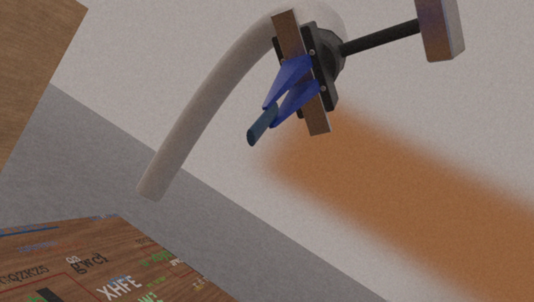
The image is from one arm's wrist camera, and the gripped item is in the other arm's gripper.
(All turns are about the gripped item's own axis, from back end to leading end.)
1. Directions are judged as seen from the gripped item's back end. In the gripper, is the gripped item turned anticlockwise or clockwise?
anticlockwise
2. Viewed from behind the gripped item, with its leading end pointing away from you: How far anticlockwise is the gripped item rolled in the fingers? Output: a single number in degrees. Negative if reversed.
+16
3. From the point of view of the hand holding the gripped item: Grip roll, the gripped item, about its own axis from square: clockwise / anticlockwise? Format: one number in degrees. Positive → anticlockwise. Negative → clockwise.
+16
